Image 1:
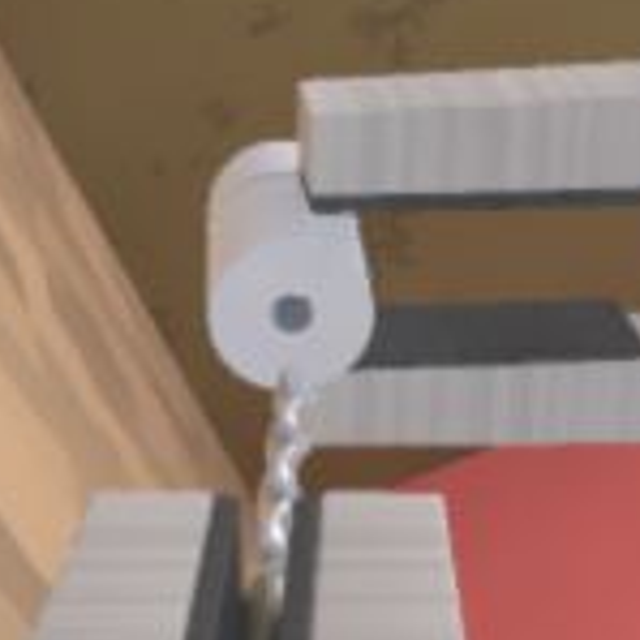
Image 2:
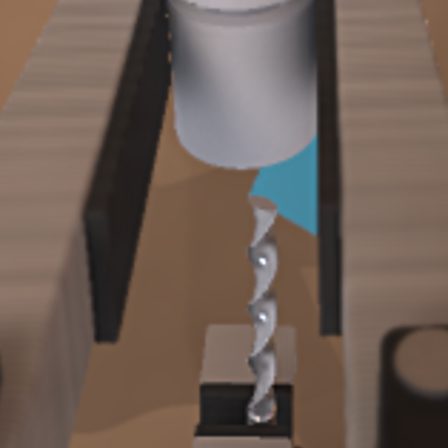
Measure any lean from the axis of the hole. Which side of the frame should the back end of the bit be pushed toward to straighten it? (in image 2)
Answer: Right
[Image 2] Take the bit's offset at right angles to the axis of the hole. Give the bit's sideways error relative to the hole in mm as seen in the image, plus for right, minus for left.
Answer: +1.2 mm
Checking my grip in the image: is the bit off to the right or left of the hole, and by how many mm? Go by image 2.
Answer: Right, 1.2 mm
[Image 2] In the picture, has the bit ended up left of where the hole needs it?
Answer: No
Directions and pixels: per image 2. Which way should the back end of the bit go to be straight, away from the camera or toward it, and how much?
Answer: Toward the camera, 6 degrees.
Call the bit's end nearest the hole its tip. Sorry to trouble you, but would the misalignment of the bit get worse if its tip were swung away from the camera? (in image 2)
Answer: No
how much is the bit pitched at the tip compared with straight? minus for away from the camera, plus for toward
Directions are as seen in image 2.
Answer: +6°
